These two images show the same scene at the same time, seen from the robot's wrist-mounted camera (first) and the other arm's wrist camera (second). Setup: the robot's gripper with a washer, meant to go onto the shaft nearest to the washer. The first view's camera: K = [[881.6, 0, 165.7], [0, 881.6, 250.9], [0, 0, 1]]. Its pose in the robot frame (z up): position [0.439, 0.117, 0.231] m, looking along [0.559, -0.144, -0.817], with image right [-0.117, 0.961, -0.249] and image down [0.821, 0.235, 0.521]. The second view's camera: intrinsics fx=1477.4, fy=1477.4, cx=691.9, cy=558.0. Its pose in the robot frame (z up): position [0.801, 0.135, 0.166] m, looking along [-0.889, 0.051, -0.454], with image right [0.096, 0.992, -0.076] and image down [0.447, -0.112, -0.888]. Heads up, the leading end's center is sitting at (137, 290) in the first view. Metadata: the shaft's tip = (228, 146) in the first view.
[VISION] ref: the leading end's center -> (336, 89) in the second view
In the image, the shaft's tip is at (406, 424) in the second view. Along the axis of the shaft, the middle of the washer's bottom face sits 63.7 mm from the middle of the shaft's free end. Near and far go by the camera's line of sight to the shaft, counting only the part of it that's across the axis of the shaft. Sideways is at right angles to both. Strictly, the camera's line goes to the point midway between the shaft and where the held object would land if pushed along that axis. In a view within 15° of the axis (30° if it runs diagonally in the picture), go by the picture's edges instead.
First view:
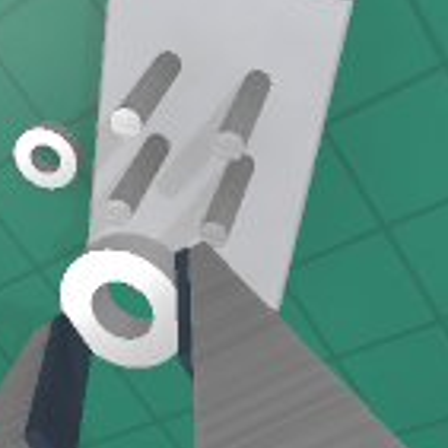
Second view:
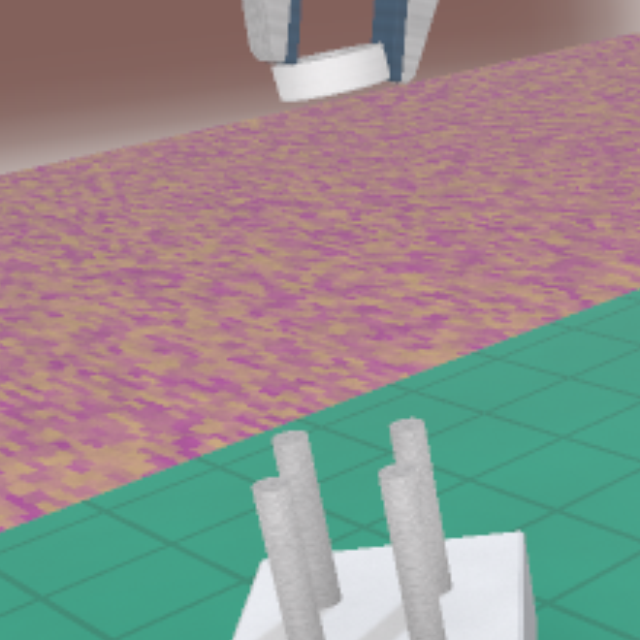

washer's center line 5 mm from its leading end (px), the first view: (124, 307)
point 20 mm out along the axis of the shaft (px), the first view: (209, 189)
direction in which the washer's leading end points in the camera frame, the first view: [0.34, -0.45, 0.83]
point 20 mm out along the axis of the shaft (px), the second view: (389, 327)
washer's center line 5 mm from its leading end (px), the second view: (328, 60)
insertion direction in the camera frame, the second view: [0.08, 0.89, 0.45]
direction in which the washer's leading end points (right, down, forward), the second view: [0.18, 0.89, 0.41]
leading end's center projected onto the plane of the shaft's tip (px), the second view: (395, 417)
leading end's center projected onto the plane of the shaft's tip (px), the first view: (220, 123)

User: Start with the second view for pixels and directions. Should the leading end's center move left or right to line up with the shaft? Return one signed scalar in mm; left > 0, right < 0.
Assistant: -1.9

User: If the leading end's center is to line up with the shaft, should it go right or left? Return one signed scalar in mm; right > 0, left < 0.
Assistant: +1.9

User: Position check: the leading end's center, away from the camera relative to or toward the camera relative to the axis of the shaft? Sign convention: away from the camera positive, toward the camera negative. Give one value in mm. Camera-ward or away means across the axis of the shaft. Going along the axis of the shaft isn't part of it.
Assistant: +5.2

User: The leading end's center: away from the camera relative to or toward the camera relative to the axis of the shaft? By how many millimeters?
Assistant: away, 5.2 mm

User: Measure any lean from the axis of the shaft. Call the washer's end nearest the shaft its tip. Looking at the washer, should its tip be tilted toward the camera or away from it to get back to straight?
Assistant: away

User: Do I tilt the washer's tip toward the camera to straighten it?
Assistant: No.

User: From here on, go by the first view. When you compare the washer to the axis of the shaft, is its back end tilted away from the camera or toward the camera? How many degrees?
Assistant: toward, 1 deg
